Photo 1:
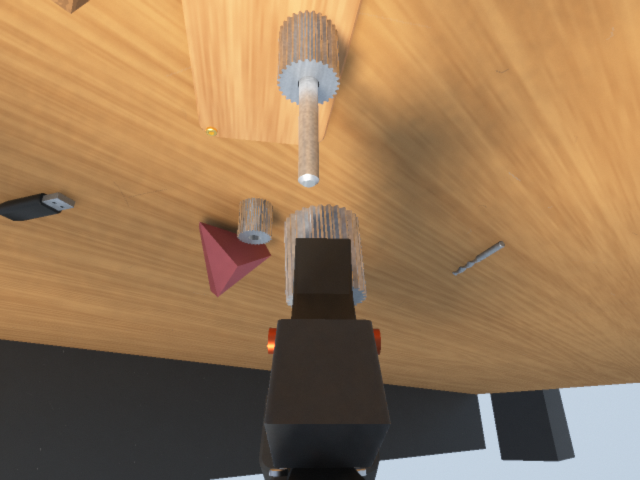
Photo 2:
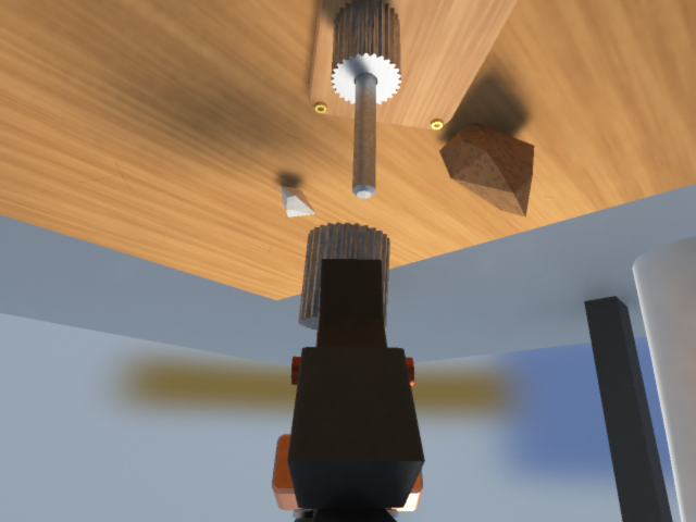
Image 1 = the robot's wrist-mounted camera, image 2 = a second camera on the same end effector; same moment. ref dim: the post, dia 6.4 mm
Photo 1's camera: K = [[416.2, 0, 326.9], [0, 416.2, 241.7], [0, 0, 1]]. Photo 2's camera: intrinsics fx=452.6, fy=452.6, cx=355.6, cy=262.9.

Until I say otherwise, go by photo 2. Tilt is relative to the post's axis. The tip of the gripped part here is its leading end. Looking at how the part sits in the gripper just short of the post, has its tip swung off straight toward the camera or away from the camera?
Its tip has swung 3° toward the camera.
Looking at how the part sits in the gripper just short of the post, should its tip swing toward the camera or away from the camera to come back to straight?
Its tip should swing 3° away from the camera.
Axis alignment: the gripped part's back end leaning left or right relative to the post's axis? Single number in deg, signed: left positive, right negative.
3
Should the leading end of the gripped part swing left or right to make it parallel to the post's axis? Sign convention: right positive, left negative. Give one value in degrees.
-3
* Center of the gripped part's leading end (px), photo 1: [321, 224]
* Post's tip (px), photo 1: [308, 183]
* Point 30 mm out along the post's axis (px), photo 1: [308, 278]
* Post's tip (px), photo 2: [363, 194]
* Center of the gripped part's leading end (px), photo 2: [349, 239]
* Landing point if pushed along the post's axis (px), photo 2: [350, 194]
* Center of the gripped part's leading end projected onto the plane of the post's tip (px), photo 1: [320, 183]
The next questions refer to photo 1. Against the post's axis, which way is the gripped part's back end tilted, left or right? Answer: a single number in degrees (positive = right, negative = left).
3
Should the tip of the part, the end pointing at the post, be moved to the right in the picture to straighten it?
Yes
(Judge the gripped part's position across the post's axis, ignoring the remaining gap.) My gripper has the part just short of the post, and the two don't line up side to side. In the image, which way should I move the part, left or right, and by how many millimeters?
Left, 3.6 mm
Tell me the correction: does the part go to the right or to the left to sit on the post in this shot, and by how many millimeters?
To the left, 3.6 millimeters
